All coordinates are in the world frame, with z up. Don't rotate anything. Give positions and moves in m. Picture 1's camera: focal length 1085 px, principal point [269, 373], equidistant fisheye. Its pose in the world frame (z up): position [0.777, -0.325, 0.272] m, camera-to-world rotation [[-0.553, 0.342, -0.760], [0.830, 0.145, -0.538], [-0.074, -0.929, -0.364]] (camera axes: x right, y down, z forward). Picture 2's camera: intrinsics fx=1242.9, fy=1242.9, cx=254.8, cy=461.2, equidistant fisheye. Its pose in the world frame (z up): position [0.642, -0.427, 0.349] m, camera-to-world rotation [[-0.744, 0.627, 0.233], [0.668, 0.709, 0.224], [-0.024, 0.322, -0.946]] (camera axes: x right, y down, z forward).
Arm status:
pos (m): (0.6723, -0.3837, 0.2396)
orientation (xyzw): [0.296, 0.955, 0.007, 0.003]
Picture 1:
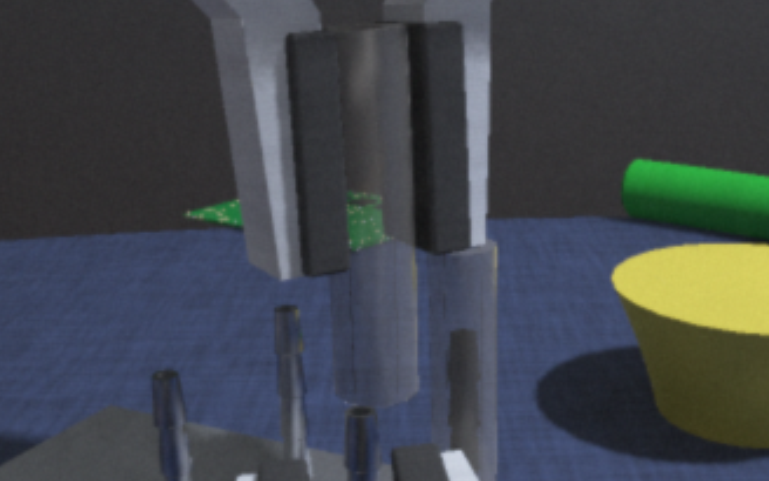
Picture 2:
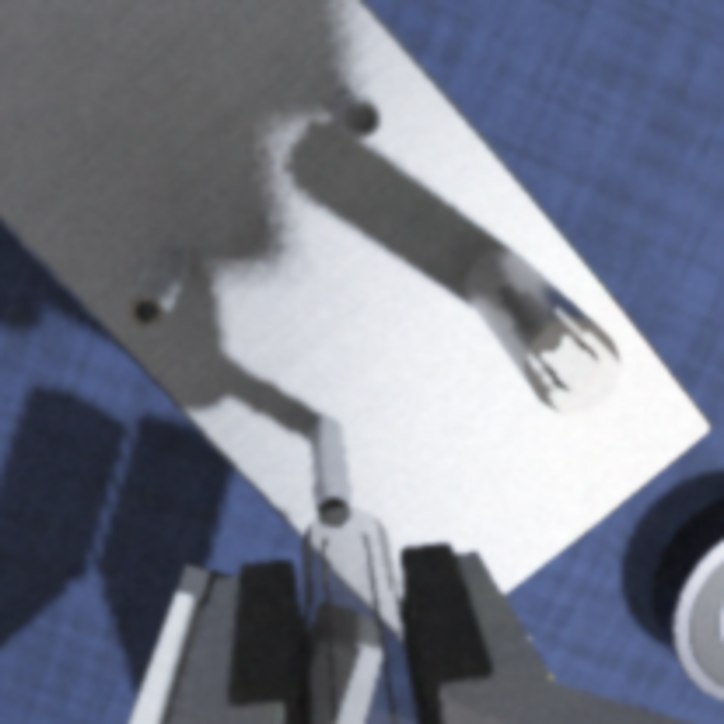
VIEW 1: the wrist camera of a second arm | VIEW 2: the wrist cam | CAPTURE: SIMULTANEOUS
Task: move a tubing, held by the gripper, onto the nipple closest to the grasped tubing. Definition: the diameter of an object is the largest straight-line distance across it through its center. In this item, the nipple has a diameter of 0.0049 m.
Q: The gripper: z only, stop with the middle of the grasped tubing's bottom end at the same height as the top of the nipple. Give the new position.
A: (0.6723, -0.3837, 0.2361)
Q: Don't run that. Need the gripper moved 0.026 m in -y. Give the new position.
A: (0.6723, -0.4097, 0.2396)
